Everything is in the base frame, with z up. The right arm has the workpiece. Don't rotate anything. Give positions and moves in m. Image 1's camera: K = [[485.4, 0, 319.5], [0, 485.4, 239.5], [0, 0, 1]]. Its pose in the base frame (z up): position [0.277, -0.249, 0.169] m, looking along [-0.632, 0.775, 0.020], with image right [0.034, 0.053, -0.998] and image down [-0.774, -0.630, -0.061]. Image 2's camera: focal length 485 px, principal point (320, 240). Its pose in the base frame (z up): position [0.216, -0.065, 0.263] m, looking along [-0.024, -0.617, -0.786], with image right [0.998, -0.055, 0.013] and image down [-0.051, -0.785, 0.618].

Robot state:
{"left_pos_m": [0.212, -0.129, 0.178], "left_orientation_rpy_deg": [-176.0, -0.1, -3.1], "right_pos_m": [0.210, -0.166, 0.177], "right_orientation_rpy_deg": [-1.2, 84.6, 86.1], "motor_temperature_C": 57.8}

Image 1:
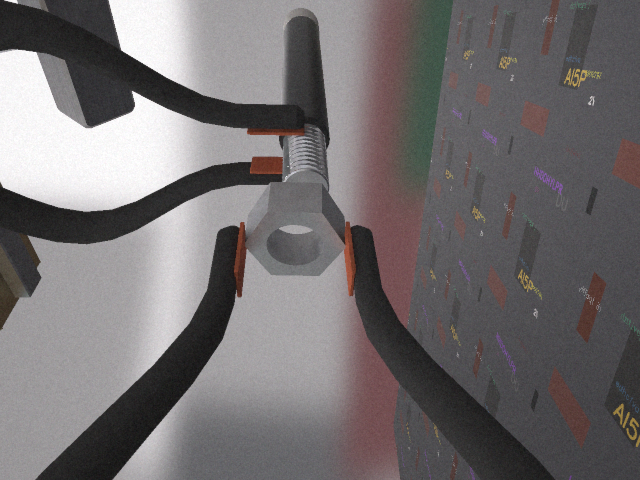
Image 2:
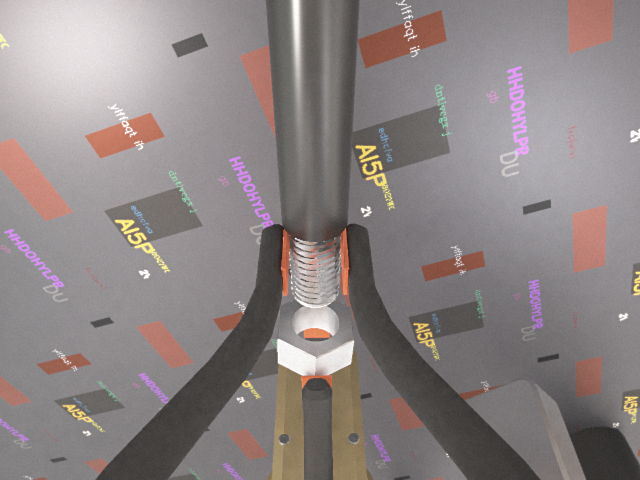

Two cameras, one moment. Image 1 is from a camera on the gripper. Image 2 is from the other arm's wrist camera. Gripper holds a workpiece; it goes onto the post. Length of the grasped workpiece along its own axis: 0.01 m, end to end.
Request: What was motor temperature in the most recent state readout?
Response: 57.8 C

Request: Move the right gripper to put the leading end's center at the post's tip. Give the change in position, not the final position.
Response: [0.001, 0.010, -0.001]
